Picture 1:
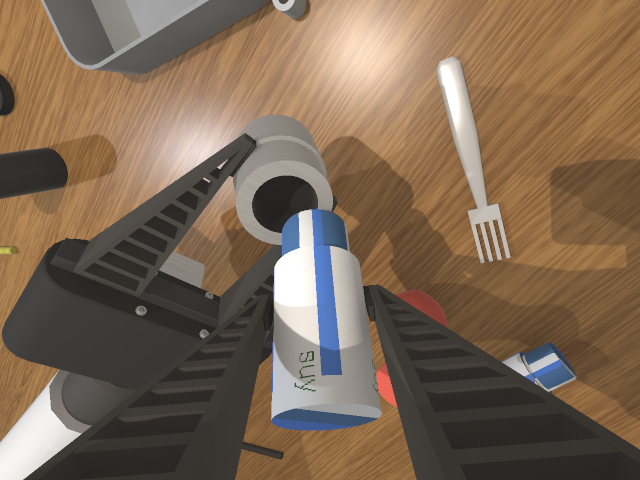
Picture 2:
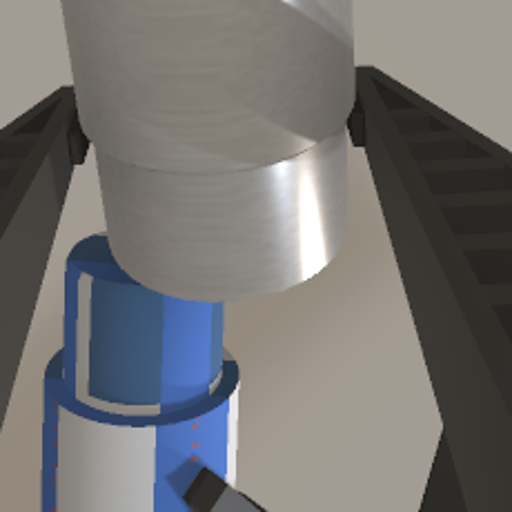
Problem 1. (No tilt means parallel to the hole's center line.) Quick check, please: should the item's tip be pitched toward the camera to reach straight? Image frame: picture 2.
Yes

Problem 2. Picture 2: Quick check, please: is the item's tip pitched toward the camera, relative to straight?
No

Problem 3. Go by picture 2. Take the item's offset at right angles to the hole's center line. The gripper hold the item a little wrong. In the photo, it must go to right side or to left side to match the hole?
Right side

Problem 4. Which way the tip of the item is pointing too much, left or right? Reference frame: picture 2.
It points too much to the right.

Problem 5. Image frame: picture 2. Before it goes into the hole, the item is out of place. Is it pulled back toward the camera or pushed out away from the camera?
Pushed out

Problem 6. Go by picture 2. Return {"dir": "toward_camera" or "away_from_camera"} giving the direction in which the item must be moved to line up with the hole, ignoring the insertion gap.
{"dir": "toward_camera"}
